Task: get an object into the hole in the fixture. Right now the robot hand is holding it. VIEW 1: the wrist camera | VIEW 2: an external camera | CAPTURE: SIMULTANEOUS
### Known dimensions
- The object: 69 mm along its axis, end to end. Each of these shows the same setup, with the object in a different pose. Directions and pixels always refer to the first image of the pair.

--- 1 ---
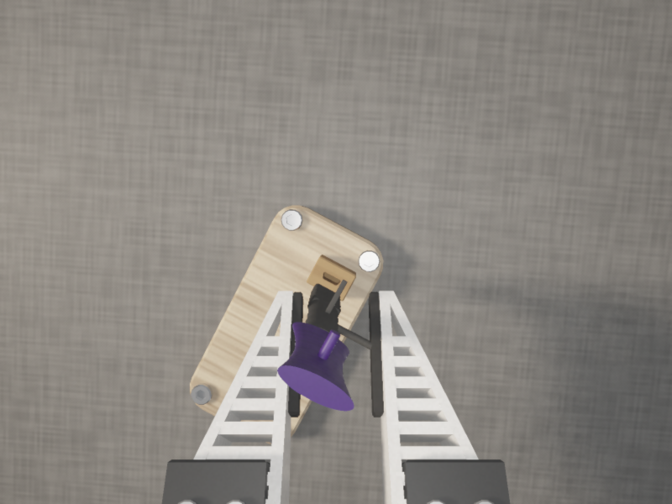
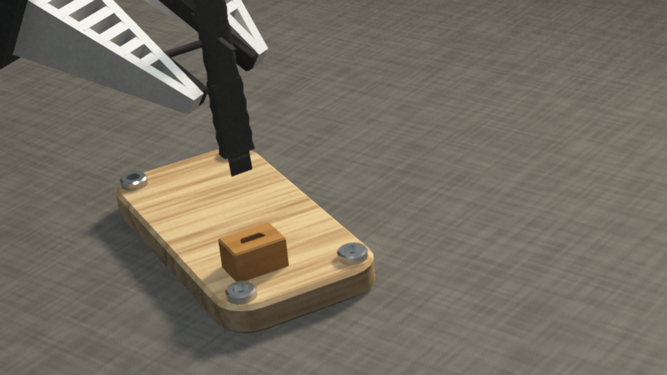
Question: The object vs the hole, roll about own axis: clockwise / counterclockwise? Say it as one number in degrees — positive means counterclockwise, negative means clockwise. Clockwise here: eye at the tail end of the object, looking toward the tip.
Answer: -0.7
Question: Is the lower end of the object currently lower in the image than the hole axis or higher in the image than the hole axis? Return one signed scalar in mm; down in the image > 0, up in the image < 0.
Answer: 1.1
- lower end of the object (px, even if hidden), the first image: (325, 291)

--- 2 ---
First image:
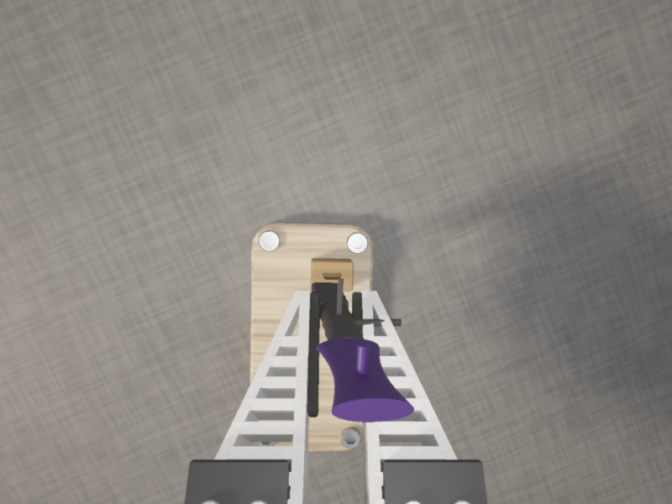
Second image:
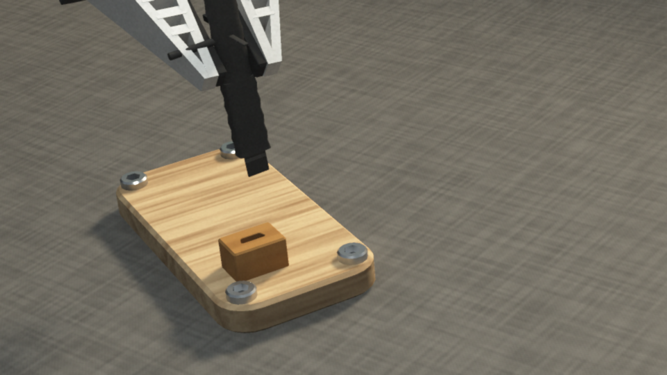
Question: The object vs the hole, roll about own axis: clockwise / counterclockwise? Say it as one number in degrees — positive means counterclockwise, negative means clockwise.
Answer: -0.1
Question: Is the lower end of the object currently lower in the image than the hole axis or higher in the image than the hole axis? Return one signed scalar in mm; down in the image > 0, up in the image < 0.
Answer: -0.2
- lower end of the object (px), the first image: (323, 284)
